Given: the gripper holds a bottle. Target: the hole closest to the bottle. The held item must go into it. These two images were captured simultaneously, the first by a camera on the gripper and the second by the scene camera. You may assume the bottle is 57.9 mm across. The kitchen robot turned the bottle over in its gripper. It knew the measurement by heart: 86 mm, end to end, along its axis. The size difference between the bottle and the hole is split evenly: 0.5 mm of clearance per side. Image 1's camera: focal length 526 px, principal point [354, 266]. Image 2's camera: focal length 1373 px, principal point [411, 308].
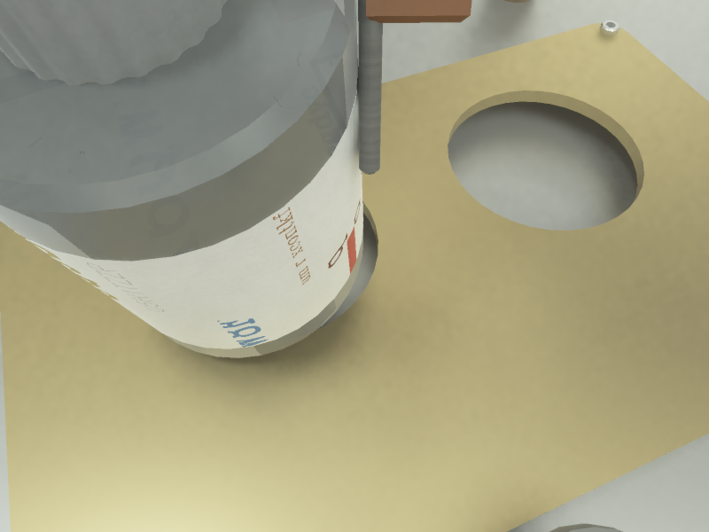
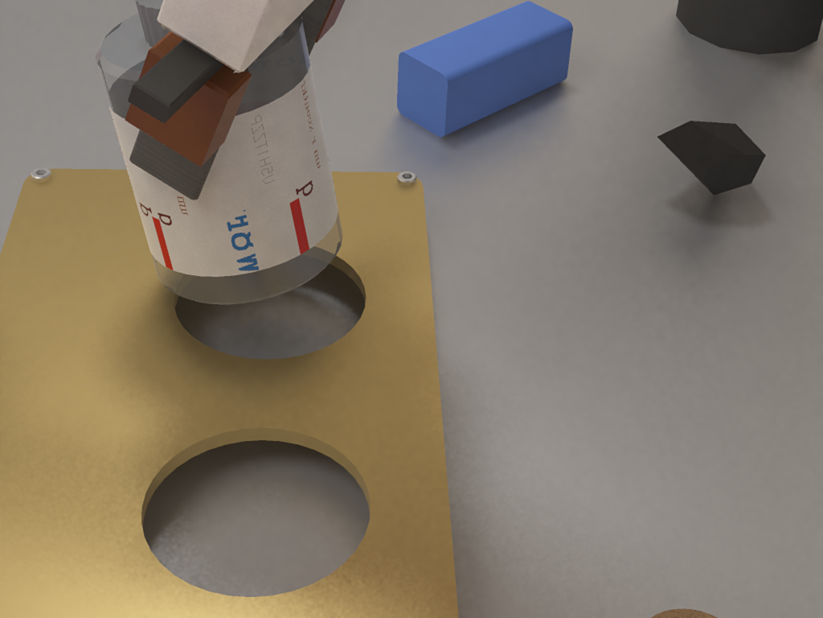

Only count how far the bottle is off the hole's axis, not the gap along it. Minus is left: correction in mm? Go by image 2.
5.6 mm

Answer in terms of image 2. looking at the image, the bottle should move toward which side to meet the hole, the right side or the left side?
the right side

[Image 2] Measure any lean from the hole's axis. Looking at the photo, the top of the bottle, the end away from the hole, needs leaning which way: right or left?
right

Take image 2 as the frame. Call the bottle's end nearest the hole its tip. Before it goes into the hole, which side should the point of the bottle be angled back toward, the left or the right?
It should be angled back toward the left.

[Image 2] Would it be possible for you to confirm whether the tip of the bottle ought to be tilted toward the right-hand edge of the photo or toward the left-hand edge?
It ought to be tilted toward the left-hand edge.

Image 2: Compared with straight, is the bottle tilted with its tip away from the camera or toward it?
It's tilted with its tip toward the camera.

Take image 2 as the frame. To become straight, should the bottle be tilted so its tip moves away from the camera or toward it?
It should be tilted so its tip moves away from the camera.

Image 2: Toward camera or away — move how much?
6.8 mm toward the camera.

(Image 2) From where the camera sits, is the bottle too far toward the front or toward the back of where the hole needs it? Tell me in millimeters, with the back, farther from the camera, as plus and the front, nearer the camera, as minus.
+6.8 mm

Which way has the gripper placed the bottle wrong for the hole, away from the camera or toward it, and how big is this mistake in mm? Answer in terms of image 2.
Away from the camera, 6.8 mm.
